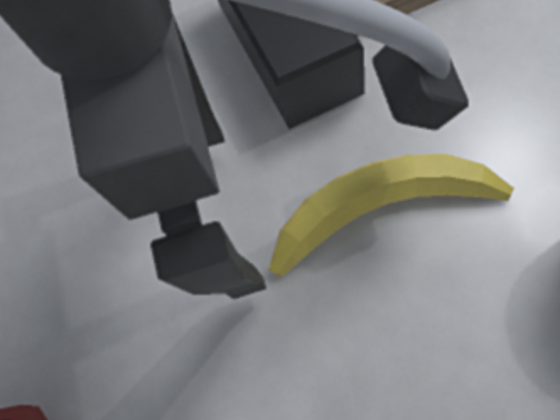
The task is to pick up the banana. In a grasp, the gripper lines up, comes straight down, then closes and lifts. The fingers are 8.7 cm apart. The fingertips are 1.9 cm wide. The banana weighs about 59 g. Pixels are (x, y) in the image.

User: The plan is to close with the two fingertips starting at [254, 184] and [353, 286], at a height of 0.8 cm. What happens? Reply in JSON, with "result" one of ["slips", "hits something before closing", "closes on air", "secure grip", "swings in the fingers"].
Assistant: {"result": "secure grip"}
